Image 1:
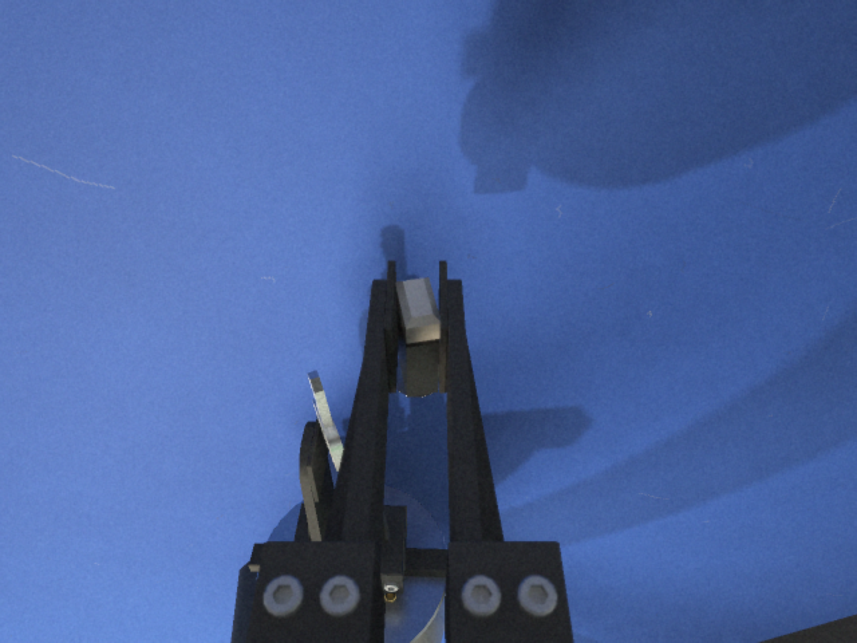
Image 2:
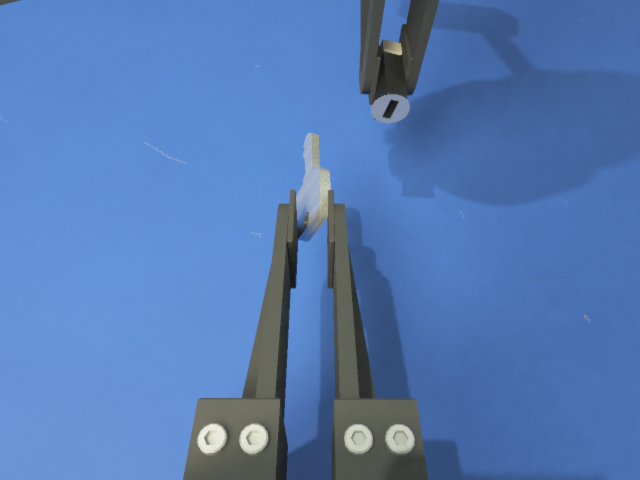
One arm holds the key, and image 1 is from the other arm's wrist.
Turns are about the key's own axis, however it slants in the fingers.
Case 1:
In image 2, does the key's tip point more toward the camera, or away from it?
Away
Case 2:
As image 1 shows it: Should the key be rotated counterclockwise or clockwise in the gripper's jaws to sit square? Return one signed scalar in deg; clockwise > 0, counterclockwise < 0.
25
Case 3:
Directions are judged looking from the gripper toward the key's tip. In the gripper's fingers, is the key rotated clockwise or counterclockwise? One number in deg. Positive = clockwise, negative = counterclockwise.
25
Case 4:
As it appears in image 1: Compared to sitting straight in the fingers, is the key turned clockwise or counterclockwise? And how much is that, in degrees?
25 degrees counterclockwise
